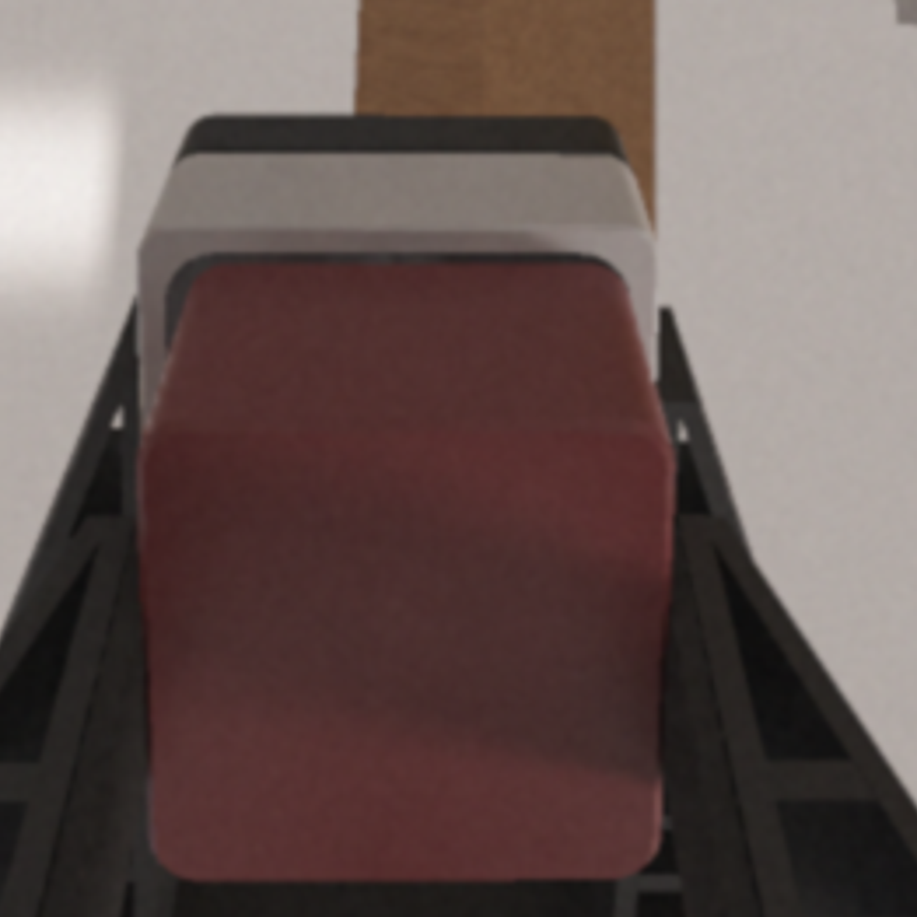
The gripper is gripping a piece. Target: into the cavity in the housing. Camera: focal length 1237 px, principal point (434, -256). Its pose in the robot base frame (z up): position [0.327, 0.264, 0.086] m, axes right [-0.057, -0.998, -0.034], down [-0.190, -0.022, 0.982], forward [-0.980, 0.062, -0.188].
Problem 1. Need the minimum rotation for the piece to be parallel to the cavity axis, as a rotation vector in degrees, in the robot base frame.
[0, 0, 0]
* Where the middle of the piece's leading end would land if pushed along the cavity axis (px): (409, 457)

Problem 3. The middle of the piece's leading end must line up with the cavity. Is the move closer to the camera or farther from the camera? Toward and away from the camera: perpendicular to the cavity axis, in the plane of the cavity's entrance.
Farther

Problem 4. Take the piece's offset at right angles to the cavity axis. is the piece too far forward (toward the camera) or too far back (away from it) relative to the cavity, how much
too far forward, 0.7 mm

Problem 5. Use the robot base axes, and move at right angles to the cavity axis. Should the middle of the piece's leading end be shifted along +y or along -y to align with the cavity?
+y
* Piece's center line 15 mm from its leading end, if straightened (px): (406, 588)
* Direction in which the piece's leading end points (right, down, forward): [-0.01, -0.15, 0.99]

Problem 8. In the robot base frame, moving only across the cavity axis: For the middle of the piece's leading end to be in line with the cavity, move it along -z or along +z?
+z

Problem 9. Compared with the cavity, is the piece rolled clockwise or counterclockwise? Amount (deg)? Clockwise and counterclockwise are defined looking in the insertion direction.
0°

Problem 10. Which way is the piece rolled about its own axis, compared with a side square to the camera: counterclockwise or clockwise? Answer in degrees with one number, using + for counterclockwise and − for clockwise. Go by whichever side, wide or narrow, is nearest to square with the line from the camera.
1
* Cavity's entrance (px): (397, 463)
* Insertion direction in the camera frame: [-0.01, -0.15, 0.99]

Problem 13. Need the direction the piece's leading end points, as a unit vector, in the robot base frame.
[-0.94, 0.07, -0.34]

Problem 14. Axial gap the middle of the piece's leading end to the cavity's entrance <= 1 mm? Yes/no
Yes
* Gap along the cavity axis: 0.2 mm

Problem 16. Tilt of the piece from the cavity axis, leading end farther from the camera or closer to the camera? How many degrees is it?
0°
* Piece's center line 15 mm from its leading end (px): (406, 588)

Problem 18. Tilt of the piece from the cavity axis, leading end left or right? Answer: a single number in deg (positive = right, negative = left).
0
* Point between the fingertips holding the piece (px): (407, 578)
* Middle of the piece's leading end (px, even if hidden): (408, 458)
